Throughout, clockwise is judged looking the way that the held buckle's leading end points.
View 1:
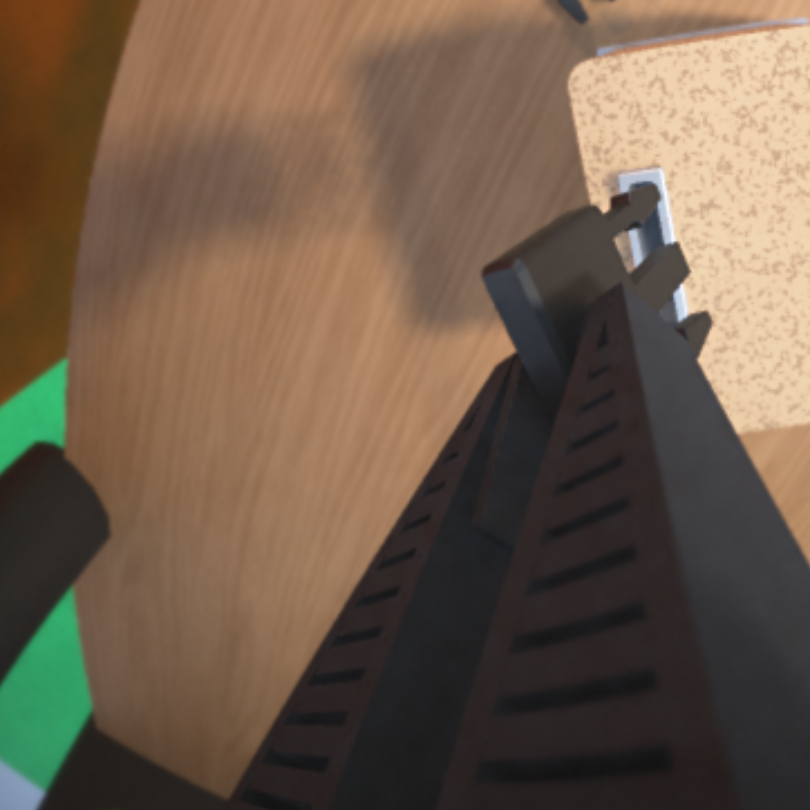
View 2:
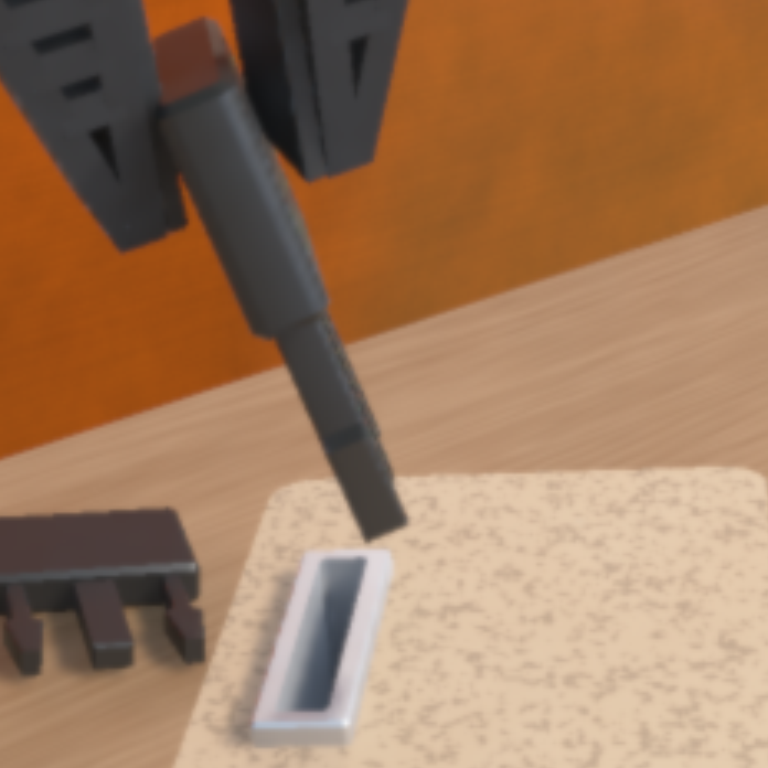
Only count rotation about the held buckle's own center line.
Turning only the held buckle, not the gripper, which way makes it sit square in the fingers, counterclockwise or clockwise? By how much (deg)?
counterclockwise, 16°
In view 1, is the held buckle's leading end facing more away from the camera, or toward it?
away
